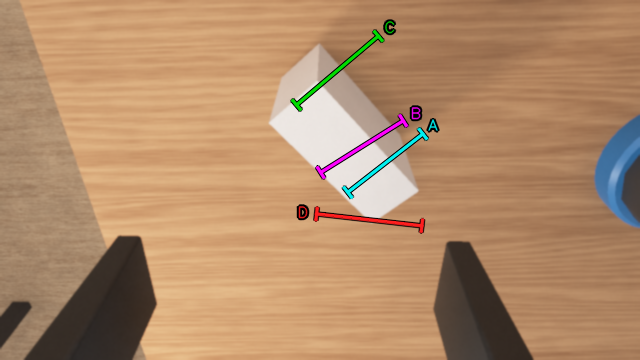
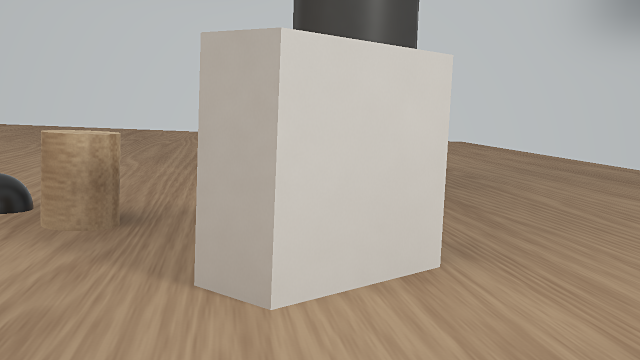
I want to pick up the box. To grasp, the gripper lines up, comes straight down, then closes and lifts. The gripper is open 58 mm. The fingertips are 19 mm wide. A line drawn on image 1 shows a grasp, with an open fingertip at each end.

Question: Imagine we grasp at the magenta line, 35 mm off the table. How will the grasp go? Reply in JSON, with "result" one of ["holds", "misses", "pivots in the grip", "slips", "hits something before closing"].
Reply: {"result": "holds"}
